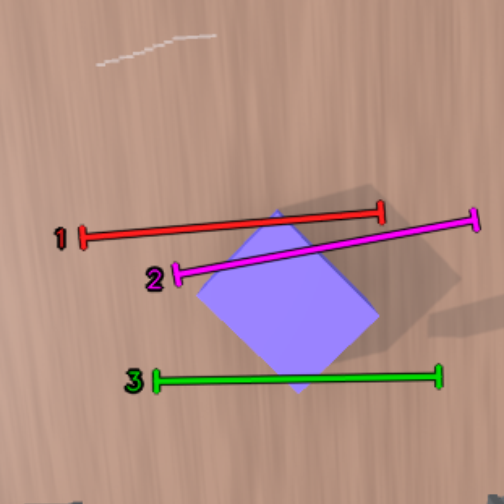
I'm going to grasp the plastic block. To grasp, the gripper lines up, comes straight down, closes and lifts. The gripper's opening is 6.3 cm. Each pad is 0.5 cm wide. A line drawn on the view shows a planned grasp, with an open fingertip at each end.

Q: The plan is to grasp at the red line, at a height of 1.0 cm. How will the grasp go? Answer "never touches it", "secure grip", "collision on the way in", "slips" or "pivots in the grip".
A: slips
